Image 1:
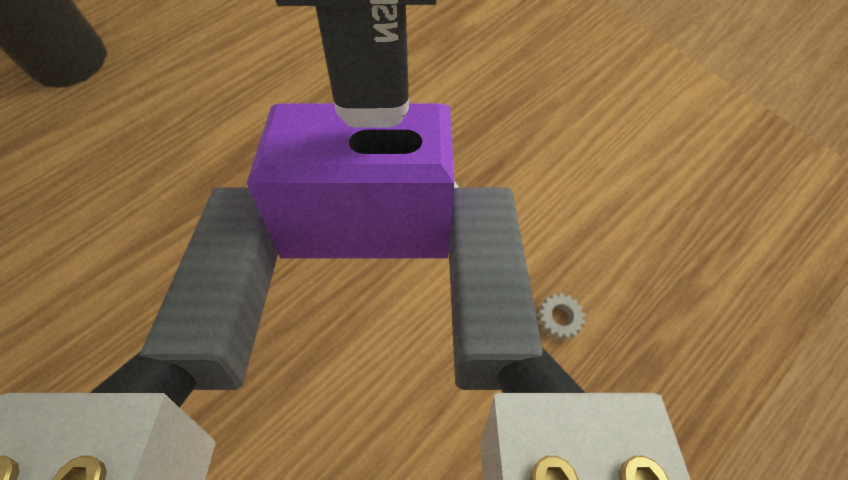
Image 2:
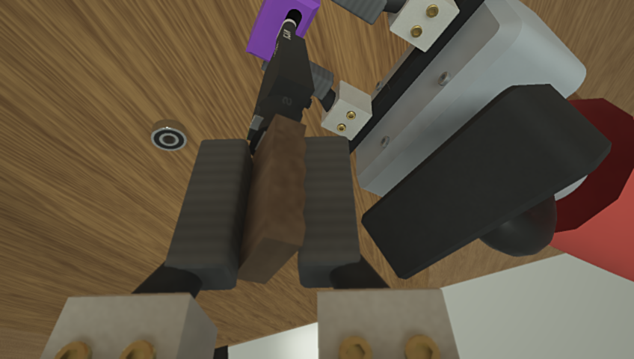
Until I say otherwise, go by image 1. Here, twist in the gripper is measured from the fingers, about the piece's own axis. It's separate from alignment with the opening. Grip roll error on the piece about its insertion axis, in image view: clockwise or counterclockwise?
clockwise
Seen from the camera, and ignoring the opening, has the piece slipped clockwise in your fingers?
Yes
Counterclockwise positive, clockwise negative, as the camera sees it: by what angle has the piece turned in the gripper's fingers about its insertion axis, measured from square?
-29°
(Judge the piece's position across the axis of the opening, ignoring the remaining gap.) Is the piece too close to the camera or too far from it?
Too far
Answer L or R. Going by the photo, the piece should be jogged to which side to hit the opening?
R
